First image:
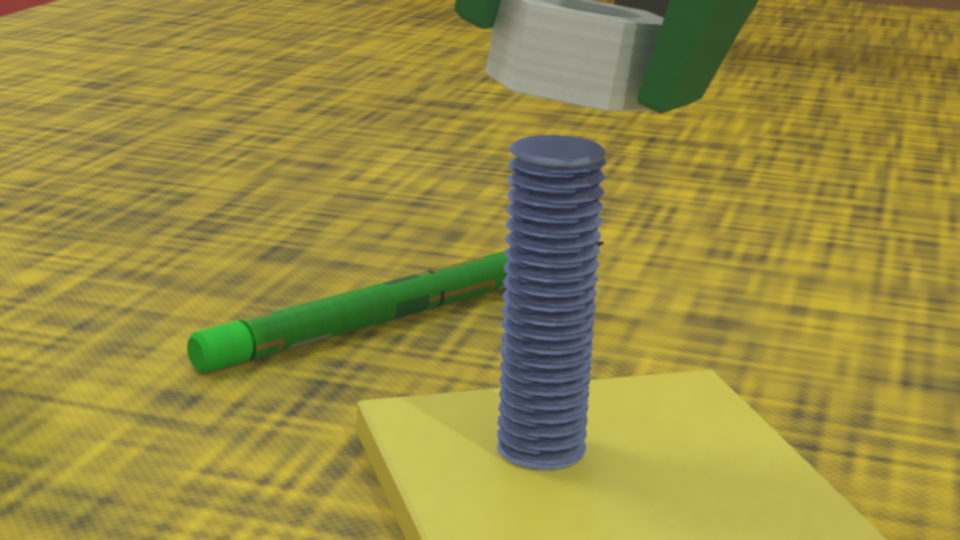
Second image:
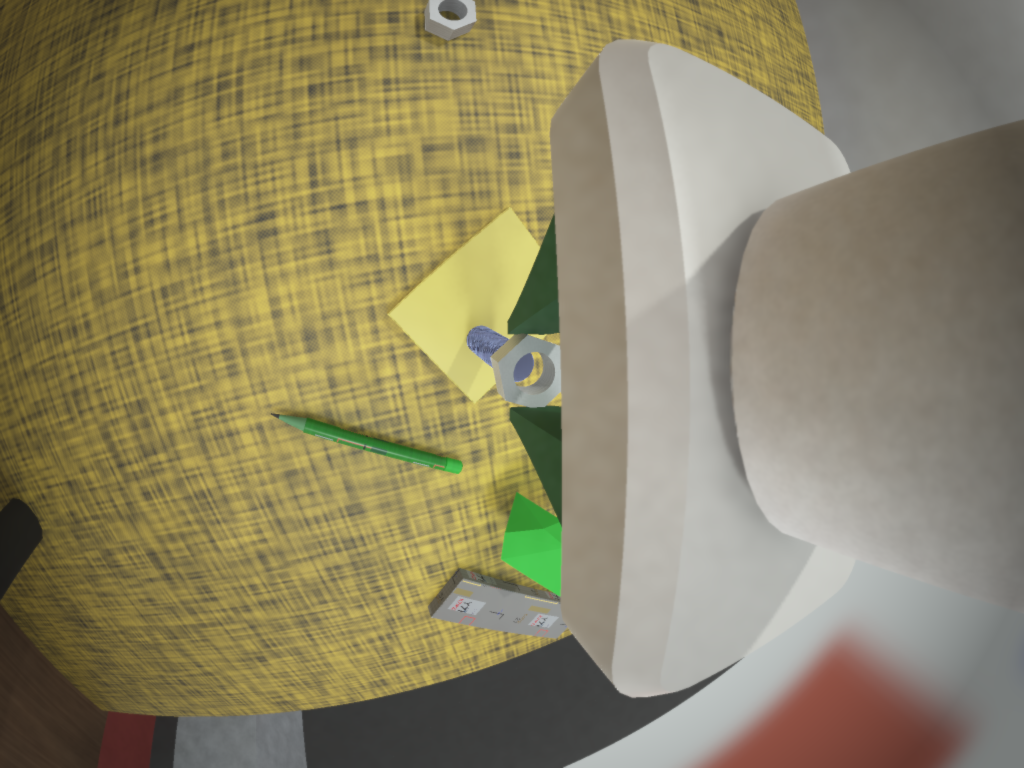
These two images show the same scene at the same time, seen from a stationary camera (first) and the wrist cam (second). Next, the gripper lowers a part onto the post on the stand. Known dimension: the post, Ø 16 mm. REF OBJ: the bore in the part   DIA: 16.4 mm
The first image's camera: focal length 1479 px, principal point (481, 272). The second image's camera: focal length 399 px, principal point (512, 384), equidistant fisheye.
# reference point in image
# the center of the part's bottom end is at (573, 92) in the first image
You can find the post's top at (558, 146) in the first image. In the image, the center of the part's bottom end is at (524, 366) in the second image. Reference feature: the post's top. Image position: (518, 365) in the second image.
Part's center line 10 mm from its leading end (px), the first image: (585, 30)
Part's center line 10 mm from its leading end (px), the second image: (531, 371)
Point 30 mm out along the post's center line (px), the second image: (550, 386)
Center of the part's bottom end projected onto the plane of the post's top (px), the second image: (515, 361)
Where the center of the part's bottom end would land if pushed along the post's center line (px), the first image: (570, 146)
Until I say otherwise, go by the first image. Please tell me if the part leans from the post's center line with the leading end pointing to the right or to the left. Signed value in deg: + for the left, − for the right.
7.2
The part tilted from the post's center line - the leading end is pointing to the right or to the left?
Left
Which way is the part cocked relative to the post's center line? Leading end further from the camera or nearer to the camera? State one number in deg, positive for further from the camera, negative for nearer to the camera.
-4.7
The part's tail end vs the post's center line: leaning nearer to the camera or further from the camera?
Further
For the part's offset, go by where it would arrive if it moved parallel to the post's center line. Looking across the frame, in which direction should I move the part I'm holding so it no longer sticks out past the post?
To the left.
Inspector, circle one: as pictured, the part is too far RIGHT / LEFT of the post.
Right
